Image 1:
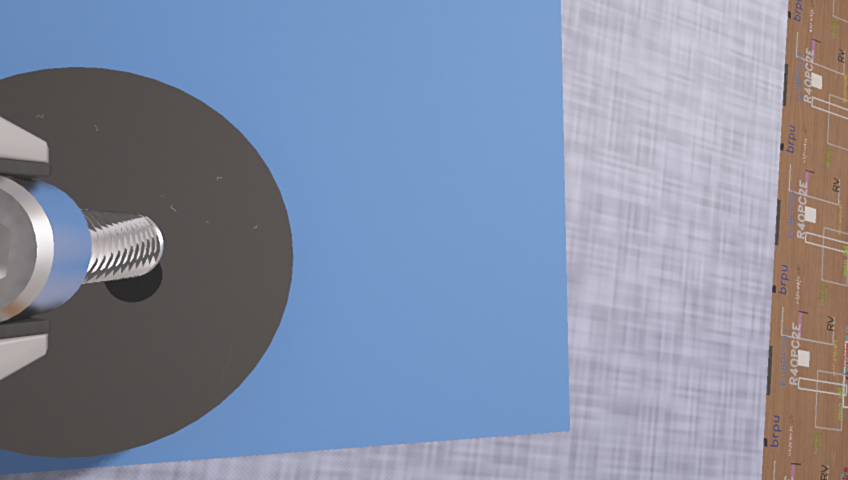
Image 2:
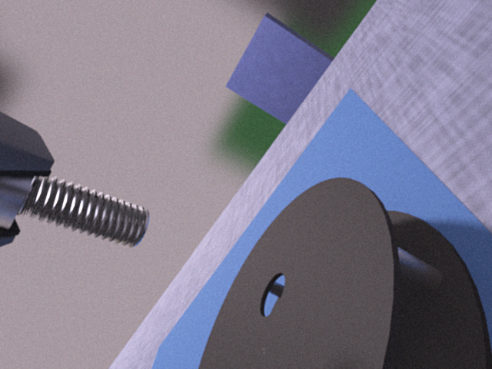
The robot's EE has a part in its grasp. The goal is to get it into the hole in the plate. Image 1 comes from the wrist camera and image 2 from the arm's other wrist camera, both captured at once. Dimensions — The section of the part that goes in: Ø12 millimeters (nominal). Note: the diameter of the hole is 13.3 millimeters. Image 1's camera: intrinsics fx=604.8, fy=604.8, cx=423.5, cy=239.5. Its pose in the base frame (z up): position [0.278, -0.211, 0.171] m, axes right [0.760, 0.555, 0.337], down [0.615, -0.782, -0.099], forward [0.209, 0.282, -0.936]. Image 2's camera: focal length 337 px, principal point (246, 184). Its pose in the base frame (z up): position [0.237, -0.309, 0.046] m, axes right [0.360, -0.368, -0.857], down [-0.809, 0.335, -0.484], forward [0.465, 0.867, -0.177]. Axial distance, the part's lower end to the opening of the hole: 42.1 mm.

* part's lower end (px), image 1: (133, 245)
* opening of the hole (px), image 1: (133, 275)
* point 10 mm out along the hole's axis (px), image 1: (128, 273)
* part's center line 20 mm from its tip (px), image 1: (66, 246)
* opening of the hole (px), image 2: (272, 294)
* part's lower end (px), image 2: (140, 228)
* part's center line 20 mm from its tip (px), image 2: (66, 204)
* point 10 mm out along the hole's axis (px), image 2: (242, 279)
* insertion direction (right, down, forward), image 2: [0.86, 0.48, 0.18]
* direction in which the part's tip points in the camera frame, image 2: [0.77, 0.37, 0.53]
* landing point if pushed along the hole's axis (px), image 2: (265, 291)
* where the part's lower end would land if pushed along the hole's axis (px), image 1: (152, 260)

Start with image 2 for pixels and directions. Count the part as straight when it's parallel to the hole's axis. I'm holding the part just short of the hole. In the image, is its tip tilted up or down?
Up

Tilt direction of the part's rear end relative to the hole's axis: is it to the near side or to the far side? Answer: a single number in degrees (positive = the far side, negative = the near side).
-20

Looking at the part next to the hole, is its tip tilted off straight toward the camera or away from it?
Its tip is tilted off away from the camera.

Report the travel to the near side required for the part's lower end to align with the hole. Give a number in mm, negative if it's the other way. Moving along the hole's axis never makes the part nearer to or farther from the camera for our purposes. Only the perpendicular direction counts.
5.6

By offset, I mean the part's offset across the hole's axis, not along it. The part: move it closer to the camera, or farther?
Closer
